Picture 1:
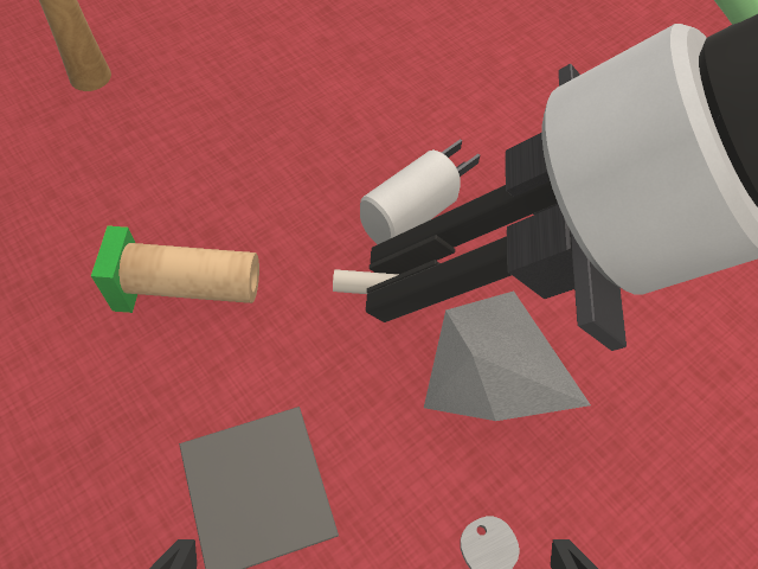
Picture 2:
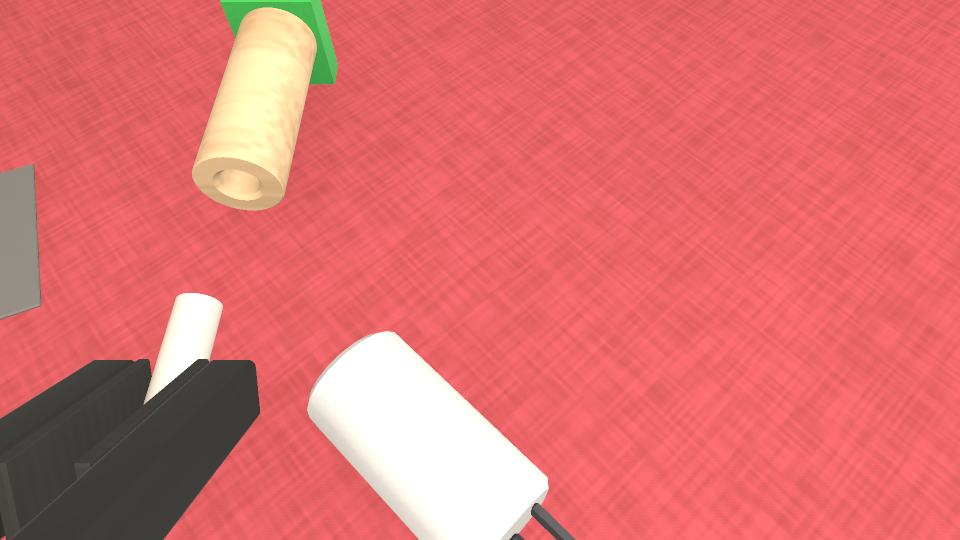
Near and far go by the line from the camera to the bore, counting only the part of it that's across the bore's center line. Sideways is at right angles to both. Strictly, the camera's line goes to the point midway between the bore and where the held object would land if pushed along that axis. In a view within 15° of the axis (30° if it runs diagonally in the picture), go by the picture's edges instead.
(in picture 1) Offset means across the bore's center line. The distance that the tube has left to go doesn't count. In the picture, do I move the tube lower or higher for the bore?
Move it lower in the picture.

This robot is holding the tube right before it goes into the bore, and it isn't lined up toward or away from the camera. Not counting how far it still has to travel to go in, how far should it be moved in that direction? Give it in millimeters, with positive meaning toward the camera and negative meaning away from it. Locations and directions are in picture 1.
-2.7 mm
